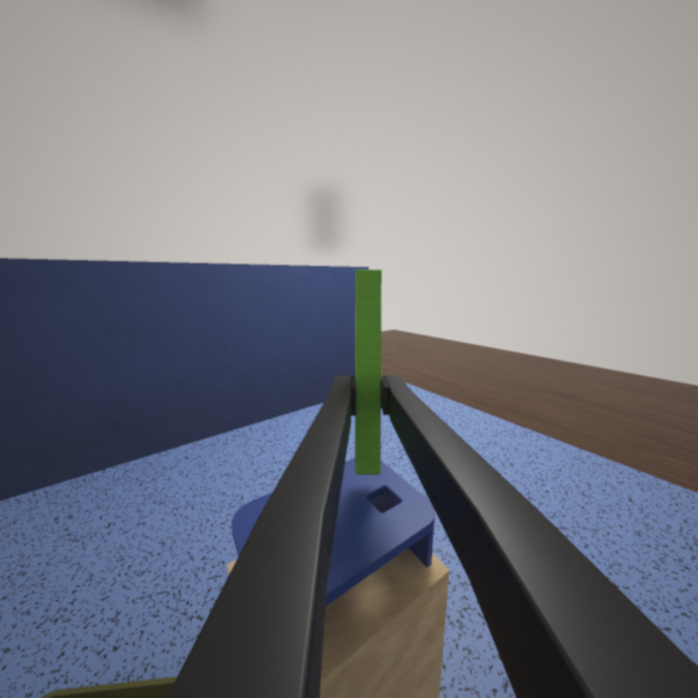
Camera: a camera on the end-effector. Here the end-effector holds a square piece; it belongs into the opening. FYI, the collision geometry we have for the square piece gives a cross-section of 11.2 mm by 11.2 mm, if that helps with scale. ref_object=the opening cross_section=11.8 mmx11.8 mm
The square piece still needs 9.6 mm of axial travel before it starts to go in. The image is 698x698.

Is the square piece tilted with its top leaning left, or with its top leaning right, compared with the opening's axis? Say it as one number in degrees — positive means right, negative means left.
-0.2

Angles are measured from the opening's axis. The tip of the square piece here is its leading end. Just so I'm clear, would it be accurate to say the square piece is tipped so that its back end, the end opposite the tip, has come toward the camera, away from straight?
No

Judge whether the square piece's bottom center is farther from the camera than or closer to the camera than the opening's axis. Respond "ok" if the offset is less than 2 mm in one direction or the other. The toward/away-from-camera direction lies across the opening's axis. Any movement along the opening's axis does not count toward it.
farther

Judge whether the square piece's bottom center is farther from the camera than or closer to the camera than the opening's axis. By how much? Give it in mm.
6.1 mm farther

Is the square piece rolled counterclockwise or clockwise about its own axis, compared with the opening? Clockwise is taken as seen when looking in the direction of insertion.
clockwise

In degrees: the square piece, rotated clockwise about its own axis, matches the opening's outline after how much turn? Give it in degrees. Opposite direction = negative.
-32.1

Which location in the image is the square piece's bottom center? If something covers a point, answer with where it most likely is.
(367, 469)

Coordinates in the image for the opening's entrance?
(383, 498)

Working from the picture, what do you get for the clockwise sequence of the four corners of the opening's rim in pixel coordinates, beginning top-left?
(364, 495), (385, 485), (402, 500), (381, 513)

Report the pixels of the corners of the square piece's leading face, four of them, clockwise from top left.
(354, 463), (378, 463), (381, 475), (355, 475)

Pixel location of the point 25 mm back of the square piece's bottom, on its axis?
(367, 415)

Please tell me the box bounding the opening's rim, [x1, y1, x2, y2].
[364, 485, 402, 513]

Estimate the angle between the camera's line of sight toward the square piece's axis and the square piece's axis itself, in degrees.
64.4

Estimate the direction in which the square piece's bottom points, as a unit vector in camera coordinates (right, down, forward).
[0.00, 1.00, 0.02]

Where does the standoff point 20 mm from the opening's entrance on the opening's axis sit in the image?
(384, 458)

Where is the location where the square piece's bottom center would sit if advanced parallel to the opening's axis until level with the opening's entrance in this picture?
(367, 487)

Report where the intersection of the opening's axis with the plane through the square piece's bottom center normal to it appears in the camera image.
(383, 479)
